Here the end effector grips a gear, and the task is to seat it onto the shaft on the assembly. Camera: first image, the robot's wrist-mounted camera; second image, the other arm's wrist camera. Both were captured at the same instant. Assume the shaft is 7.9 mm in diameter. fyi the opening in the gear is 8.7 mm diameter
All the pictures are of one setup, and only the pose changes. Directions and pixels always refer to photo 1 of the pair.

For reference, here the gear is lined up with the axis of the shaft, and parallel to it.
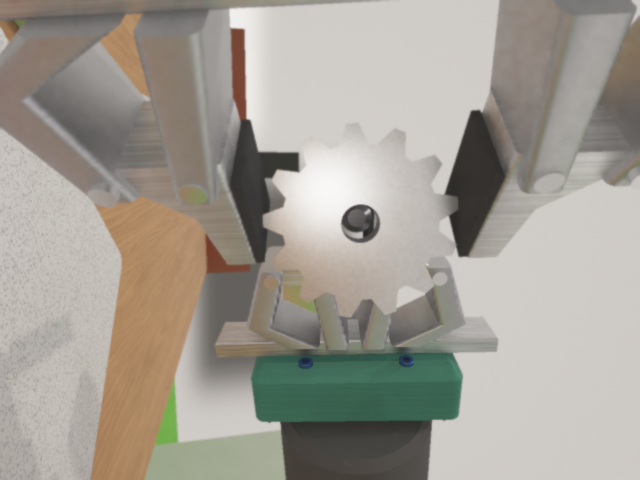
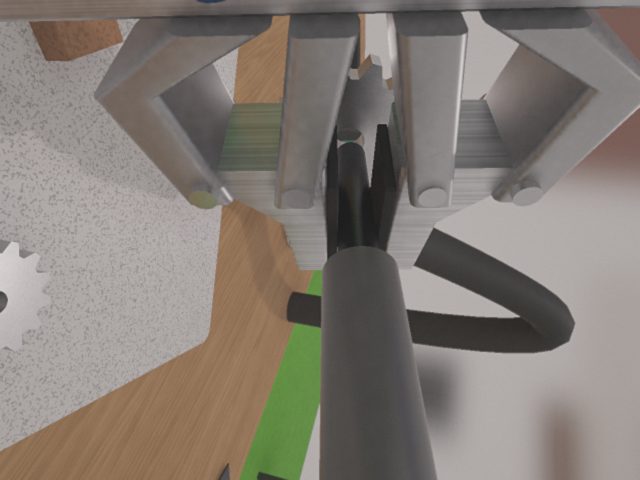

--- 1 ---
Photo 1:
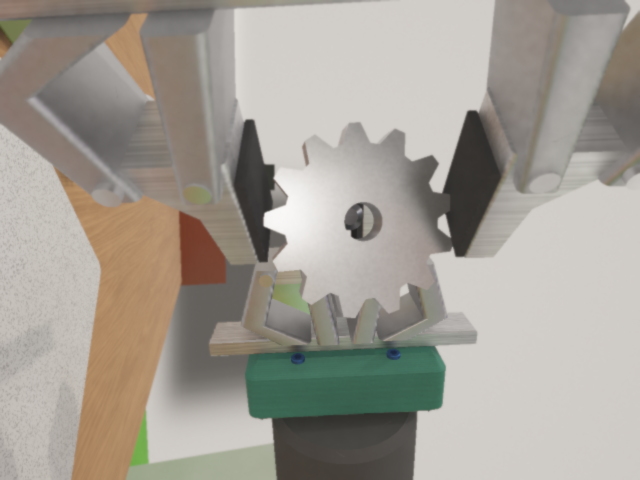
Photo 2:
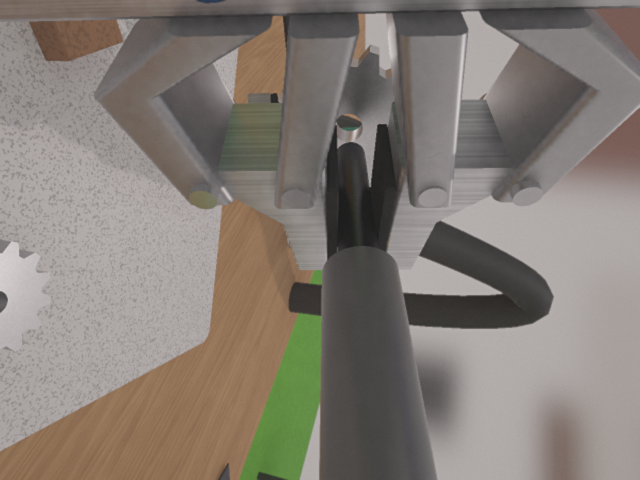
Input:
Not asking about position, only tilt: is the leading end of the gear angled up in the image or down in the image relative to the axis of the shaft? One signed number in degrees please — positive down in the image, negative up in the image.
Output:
3
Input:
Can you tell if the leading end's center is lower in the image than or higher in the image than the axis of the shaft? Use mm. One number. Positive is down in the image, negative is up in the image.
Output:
0.3
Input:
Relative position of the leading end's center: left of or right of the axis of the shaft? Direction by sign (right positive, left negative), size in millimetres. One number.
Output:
0.0
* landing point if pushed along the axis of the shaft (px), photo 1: (349, 217)
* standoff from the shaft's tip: 13.7 mm

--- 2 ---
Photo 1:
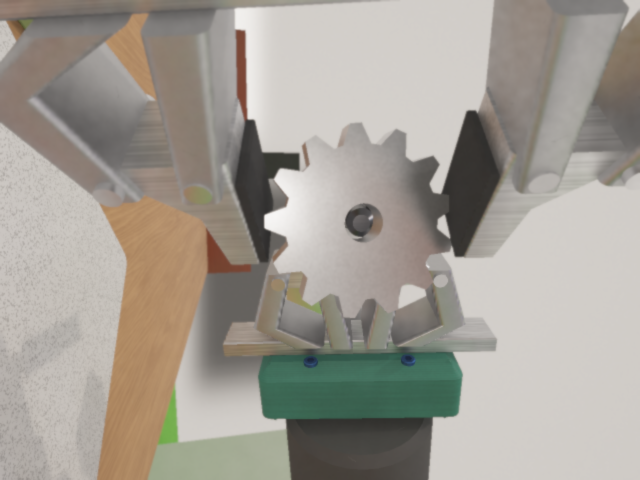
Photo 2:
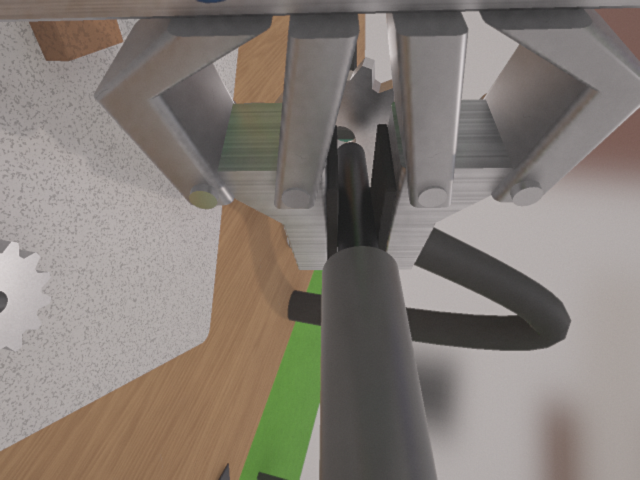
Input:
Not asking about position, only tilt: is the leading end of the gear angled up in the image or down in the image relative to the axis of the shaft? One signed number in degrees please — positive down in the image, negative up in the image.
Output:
1
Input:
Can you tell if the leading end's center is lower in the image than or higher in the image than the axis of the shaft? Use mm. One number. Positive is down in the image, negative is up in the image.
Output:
-1.7
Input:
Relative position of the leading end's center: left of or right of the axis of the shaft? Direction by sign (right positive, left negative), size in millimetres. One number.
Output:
-2.2
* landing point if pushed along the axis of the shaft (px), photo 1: (353, 216)
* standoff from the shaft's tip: 10.3 mm

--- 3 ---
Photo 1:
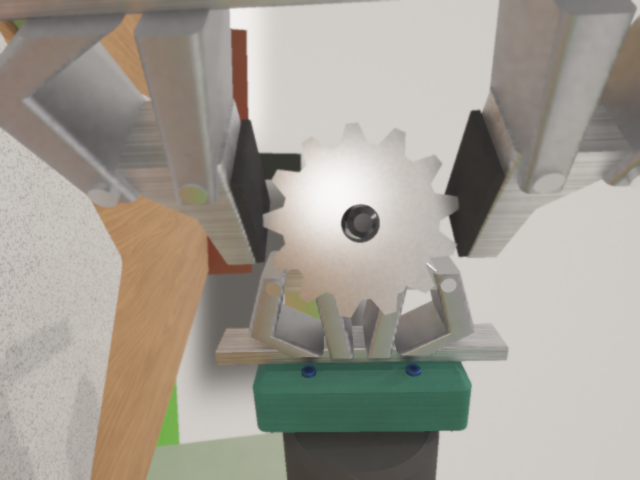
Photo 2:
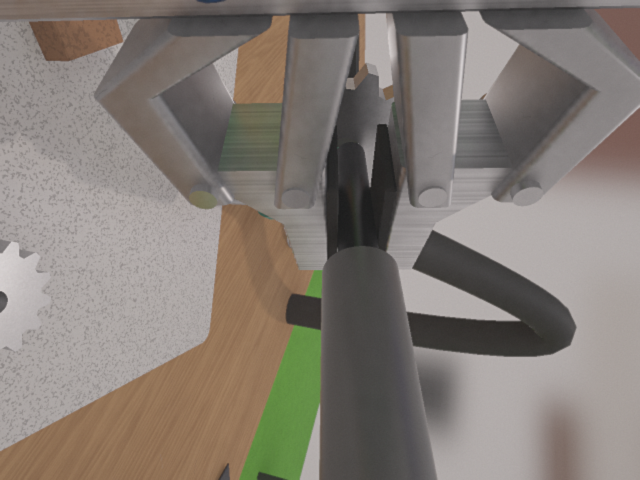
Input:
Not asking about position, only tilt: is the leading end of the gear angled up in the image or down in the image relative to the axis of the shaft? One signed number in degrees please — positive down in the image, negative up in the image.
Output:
0
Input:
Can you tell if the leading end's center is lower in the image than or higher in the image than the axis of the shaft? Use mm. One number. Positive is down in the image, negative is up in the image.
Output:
-0.8
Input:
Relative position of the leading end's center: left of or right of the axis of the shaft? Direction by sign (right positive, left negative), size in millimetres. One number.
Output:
-1.2
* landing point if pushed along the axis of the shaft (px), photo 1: (358, 219)
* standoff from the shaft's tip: 1.4 mm

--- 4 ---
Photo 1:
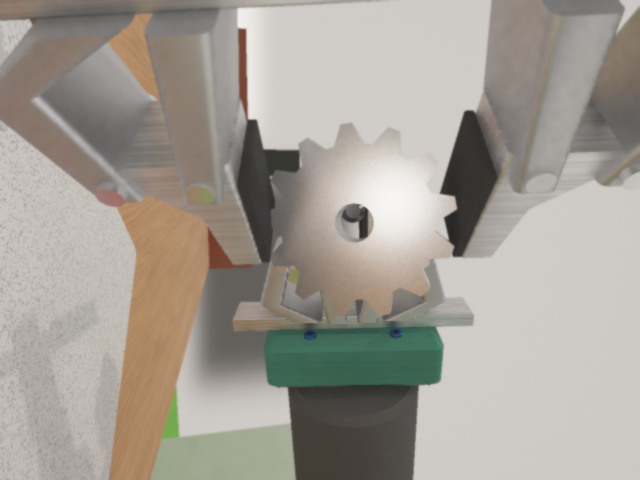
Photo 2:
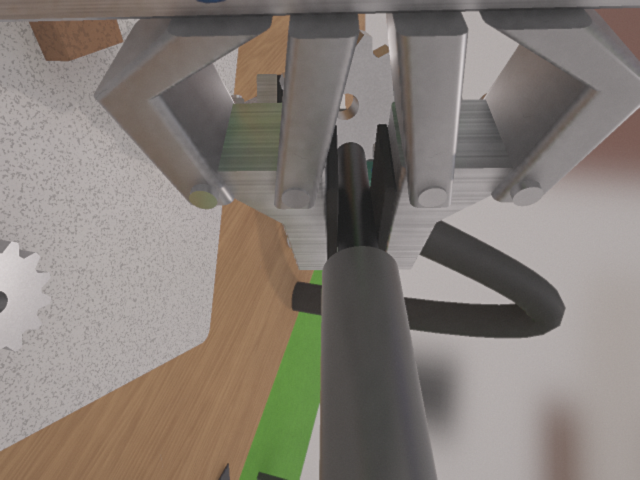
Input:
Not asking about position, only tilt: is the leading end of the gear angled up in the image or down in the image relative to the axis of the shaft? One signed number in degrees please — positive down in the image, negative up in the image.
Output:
2
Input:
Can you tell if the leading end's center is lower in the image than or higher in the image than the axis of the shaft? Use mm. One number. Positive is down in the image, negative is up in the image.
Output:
0.0
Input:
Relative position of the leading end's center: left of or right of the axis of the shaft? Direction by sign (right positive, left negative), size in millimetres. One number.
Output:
0.0
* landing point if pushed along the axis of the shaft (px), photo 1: (353, 210)
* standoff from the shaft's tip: 29.2 mm
